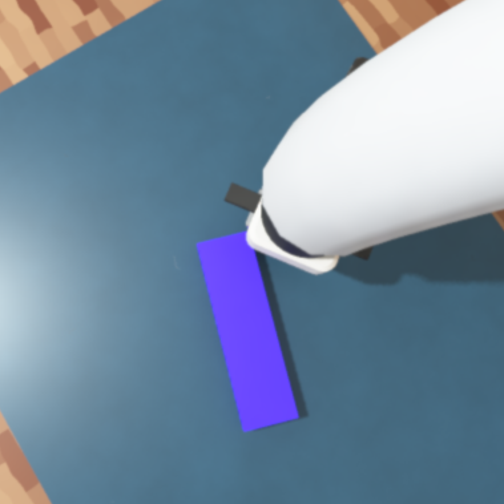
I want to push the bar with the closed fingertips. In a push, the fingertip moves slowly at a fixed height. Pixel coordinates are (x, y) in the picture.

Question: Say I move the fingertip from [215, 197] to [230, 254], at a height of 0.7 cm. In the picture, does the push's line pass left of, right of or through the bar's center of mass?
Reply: Through it

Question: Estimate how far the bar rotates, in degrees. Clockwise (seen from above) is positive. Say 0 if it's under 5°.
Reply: 0
